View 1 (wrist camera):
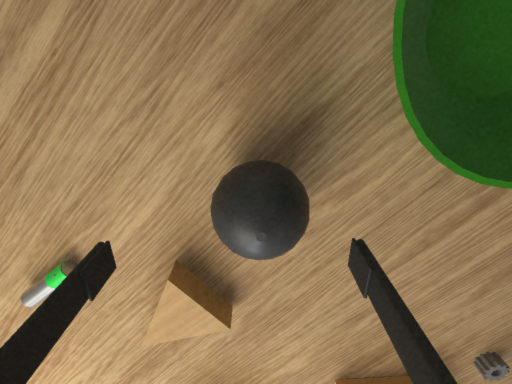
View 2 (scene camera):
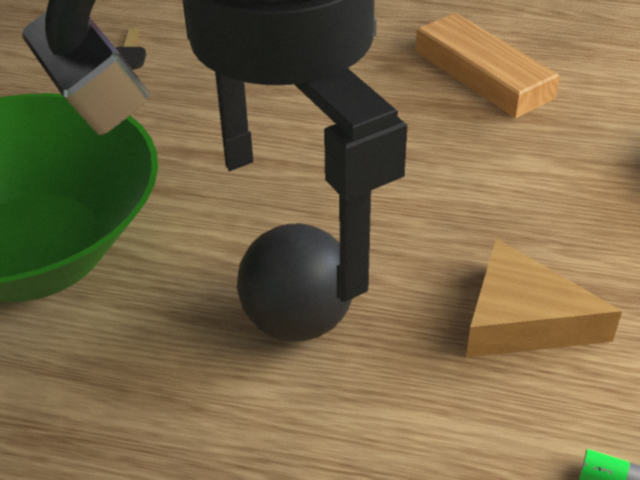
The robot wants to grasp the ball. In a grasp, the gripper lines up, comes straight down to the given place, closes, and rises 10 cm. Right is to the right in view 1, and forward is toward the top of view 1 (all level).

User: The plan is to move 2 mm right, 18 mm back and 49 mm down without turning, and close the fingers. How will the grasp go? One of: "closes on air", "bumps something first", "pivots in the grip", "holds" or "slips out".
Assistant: holds

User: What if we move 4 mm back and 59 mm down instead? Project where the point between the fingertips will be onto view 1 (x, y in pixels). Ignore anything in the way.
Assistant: (239, 199)

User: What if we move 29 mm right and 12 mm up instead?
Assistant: (306, 271)

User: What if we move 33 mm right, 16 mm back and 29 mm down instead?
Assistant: (298, 243)

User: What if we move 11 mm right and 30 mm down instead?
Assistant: (257, 216)

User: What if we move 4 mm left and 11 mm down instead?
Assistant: (225, 237)

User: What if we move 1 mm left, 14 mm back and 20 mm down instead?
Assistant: (234, 251)
